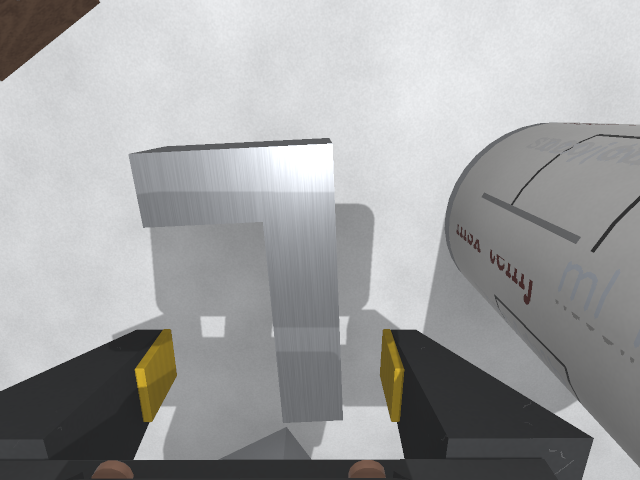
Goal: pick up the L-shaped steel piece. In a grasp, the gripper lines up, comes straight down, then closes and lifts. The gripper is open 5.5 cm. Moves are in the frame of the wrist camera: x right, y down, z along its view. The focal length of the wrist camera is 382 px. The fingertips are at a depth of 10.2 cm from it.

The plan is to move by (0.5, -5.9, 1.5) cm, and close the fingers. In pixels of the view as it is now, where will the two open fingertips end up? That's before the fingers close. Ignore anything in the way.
(209, 144) and (388, 145)

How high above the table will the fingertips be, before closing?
1.4 cm

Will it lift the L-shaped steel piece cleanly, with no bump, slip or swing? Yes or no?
No

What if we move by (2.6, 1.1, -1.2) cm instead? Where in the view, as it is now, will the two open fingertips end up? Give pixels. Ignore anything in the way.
(267, 412) and (500, 411)

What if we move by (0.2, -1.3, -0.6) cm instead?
(174, 307) and (393, 308)

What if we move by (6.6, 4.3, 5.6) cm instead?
(385, 417) and (517, 416)

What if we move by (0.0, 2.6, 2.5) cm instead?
(203, 407) and (368, 407)

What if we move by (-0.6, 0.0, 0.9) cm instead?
(165, 343) and (355, 343)
